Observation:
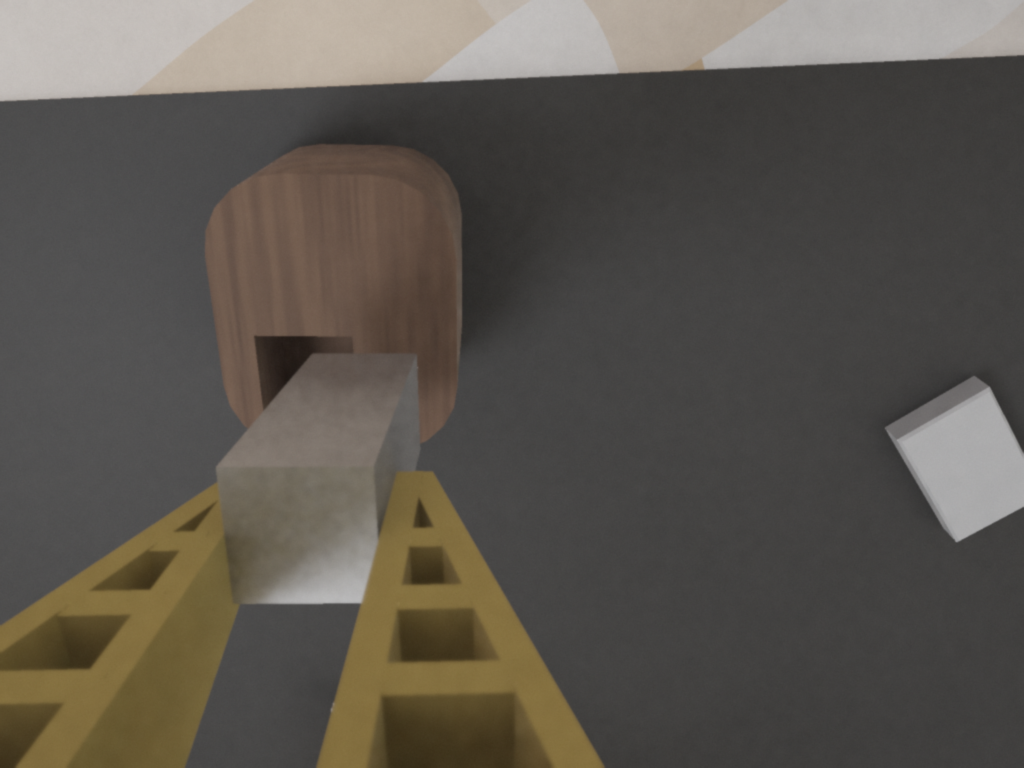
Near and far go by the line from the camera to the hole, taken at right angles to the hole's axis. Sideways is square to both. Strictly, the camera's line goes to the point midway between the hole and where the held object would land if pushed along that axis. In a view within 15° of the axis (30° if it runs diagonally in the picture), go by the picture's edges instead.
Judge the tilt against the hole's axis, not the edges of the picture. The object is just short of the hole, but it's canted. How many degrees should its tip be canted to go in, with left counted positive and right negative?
+4°
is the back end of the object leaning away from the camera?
no
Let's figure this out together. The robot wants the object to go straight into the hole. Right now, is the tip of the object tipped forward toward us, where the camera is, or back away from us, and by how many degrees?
Back away from us, 6 degrees.
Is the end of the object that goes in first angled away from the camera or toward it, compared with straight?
away
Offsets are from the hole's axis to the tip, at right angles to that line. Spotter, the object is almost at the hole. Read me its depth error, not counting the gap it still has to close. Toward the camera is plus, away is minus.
+6.1 mm
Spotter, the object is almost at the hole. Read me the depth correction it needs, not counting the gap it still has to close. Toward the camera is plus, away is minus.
-6.1 mm
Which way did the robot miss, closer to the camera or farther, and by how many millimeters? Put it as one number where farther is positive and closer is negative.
-6.1 mm
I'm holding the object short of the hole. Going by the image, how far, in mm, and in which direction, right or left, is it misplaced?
9.2 mm, right
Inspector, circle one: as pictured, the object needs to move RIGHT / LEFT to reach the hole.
Left
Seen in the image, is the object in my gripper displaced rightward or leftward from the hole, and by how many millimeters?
Rightward, 9.2 mm
